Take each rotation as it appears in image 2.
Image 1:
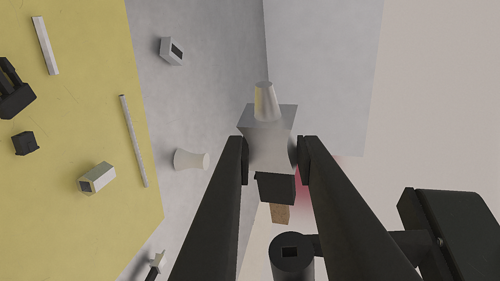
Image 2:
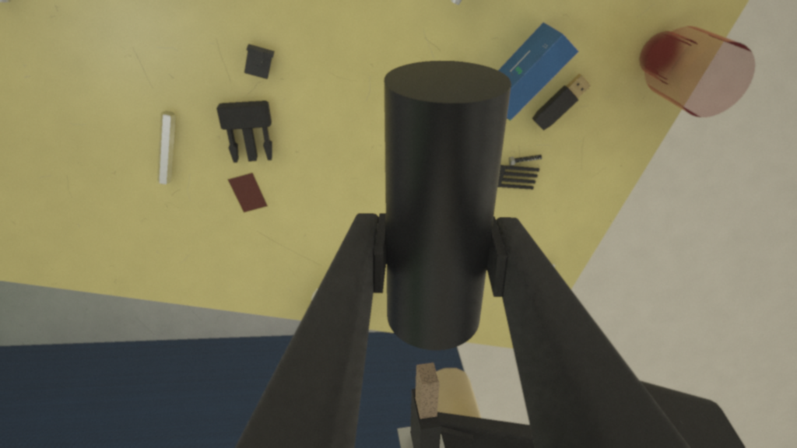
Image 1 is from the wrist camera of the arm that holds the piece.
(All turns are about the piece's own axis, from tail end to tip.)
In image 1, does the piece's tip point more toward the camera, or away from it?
away

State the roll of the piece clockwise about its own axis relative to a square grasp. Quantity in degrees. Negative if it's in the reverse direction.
-14.0

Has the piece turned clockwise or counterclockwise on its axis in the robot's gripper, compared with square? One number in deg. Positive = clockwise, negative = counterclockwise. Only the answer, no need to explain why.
-14.0
